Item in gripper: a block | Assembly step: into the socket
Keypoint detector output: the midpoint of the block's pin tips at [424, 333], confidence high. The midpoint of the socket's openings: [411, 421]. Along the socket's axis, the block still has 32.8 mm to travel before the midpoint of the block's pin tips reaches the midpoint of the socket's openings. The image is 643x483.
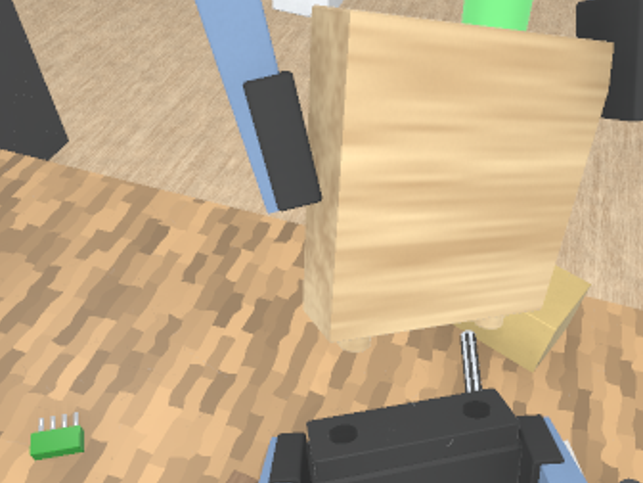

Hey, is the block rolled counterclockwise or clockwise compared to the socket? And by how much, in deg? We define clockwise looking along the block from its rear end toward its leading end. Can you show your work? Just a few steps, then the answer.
Across its leading end, its midline runs from [338, 347] to [498, 321]
Matched to the socket, that would run from [331, 334] to [509, 332]
So it's rolled about 15° counterclockwise
Final answer: counterclockwise, 15°
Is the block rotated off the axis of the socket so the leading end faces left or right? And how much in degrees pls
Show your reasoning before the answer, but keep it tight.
Leading end at [424, 333]
50 mm back along its center line: [457, 141]
If it were straight, that would be at [420, 139]
The difference has a component of 37.1 px right
At about 4.38 px/mm, that's 37.1 / 4.38 = 8.5 mm
Its rear end leans asin(8.5 / 50) = 10° that way, so its leading end points left
Final answer: left, 10°
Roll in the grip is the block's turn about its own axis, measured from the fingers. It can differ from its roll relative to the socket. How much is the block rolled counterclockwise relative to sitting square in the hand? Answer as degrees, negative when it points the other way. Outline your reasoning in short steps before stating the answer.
Across its leading end, its midline runs from [338, 347] to [498, 321]
Square in the fingers, that would run from [332, 335] to [509, 331]
So it's rolled about 14° counterclockwise
Final answer: 14
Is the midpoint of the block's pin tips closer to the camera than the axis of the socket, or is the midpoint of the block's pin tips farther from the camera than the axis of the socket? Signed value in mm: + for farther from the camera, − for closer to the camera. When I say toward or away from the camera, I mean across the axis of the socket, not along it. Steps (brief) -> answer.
Leading end at [424, 333], socket at [411, 421]
Gap along the axis ≈ 32.8 mm
Pushed straight in, it lands at [426, 426]
Its miss has a component of 5.3 px closer to the camera
Scale that way ≈ 1.89 px/mm
Offset = 5.3 / 1.89 = 2.8 mm
Final answer: -2.8
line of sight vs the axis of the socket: 53°
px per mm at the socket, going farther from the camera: 1.9
